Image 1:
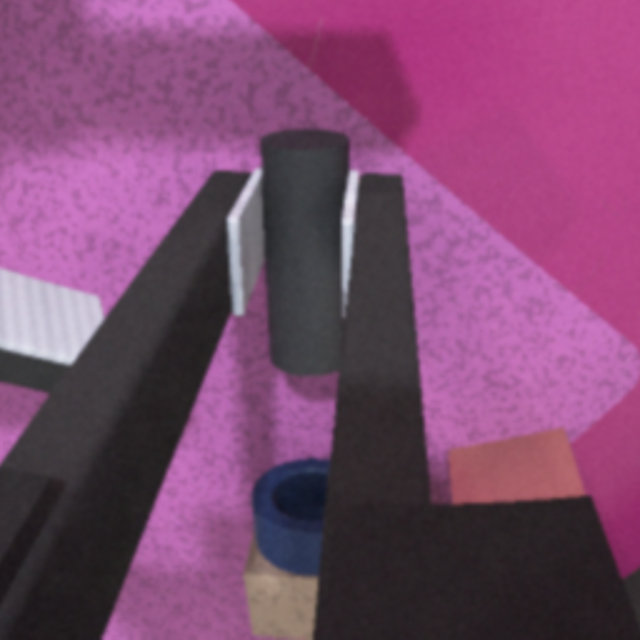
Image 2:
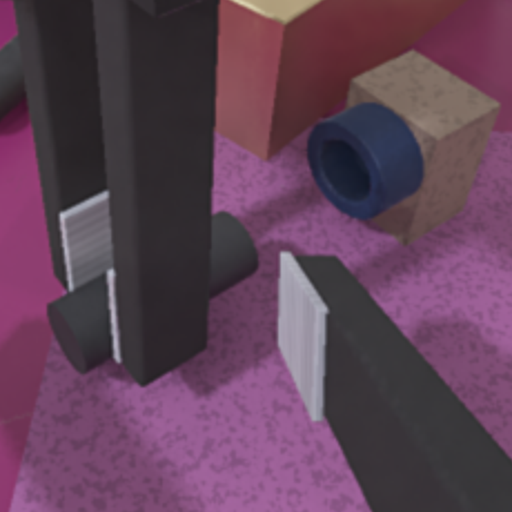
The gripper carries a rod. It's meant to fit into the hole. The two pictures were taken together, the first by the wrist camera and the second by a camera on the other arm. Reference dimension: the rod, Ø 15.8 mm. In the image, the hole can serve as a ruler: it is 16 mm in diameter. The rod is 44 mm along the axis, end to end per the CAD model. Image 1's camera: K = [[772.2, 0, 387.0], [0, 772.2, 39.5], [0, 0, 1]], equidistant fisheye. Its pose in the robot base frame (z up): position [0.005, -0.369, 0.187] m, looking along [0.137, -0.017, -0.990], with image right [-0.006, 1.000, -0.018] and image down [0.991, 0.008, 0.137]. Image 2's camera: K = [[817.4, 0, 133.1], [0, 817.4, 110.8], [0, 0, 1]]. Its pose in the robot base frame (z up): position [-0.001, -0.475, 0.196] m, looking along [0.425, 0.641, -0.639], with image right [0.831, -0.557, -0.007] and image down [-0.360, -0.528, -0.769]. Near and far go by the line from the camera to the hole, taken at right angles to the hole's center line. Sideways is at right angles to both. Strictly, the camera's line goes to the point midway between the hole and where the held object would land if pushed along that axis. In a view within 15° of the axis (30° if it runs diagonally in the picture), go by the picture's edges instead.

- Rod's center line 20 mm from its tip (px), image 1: (307, 263)
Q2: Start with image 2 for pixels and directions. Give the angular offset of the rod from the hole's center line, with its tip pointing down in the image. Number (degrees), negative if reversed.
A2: -1
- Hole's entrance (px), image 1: (311, 493)
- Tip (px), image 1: (310, 355)
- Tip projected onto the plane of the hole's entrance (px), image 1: (316, 478)
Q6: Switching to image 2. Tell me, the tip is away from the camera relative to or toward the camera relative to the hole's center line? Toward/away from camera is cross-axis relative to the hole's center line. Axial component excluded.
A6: Away
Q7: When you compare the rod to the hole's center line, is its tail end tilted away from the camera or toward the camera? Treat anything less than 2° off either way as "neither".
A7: neither
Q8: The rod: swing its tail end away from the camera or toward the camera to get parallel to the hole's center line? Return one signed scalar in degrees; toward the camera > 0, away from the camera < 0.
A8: 1
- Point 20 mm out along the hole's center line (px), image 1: (307, 418)
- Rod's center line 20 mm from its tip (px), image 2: (162, 284)
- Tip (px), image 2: (235, 242)
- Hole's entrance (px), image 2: (343, 171)
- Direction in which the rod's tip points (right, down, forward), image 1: [-0.01, 0.99, 0.12]
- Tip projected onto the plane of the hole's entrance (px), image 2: (338, 186)
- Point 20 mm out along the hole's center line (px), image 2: (278, 206)
